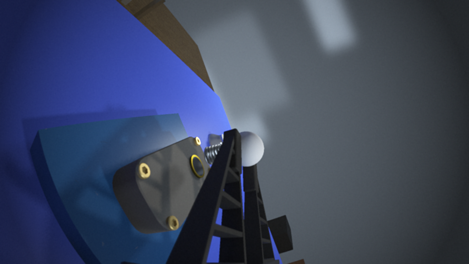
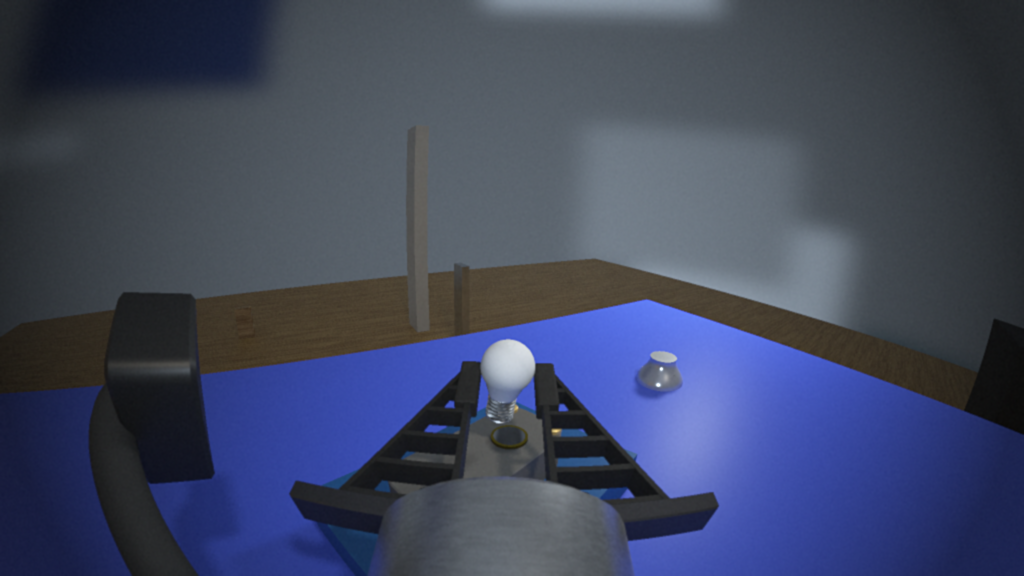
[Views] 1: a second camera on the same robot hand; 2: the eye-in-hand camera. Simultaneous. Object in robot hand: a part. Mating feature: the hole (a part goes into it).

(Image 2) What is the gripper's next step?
Tilt the part's rear end 7 degrees left and 9 degrees farther from the camera, pivoting on its leading end. Shift the part 5 mm right and 1 mm closer to the camera. Then push it straight in.
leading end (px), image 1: [207, 156]
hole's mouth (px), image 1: [198, 166]
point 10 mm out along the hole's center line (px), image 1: [211, 161]
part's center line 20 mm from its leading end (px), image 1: [237, 150]
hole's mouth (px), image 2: [509, 435]
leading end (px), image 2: [499, 414]
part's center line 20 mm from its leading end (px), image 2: [505, 377]
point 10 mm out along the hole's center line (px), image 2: [510, 416]
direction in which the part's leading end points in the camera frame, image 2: [-0.15, 0.91, 0.38]
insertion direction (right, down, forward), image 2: [-0.03, 0.97, 0.25]
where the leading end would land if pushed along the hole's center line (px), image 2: [498, 433]
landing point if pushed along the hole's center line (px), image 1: [194, 161]
